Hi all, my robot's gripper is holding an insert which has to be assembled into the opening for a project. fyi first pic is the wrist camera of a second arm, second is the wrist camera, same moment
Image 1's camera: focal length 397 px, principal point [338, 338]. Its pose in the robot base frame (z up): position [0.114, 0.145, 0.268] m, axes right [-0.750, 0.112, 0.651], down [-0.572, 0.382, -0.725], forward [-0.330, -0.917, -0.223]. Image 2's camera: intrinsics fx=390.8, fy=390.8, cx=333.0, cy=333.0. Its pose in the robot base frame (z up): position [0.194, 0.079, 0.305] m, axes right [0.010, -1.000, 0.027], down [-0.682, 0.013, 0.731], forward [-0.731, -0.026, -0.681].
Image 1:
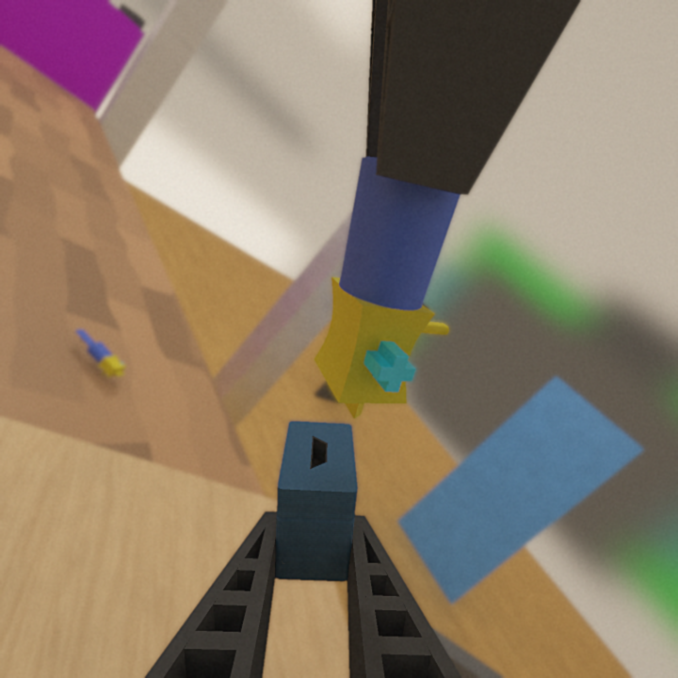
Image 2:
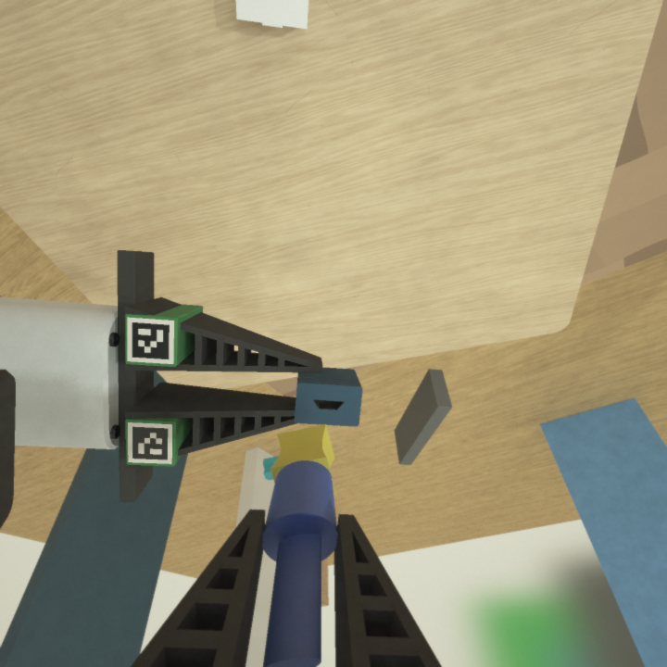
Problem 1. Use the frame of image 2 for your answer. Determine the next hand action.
Swing the insert's tail end 2.3° to the right and 7.6° toward the viewer, pivoting on its tip. Turn it 17.6° clockwise, as seen from its tail end. Shift the insert 7.8 mm to the right and 4.0 mm toward the viewer. Then guide it straight in.

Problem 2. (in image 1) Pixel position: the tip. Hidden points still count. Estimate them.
[350, 406]

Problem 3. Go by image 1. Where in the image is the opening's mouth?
[319, 451]

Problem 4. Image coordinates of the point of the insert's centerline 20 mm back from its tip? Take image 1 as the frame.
[377, 302]

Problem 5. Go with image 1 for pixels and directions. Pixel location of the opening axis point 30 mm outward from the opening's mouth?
[328, 315]

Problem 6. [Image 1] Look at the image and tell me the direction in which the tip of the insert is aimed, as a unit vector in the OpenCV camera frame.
[-0.21, 0.91, 0.36]

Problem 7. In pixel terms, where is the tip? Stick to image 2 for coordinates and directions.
[306, 436]

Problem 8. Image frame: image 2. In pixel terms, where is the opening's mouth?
[328, 405]

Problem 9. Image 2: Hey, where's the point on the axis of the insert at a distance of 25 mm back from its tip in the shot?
[303, 491]

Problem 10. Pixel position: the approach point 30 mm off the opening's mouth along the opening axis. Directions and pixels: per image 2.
[333, 444]

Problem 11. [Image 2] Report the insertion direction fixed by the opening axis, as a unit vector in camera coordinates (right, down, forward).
[-0.06, -0.18, 0.98]

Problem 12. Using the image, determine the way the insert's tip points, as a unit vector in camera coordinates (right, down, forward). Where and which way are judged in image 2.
[-0.03, -0.31, 0.95]

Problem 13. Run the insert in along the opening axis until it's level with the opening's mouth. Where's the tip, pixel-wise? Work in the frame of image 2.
[307, 417]

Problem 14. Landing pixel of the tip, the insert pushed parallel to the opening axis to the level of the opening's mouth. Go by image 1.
[344, 475]

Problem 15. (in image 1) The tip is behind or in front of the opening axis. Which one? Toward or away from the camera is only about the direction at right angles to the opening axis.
In front

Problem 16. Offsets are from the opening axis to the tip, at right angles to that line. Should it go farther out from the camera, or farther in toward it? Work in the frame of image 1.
Farther out from the camera, 6.9 mm.
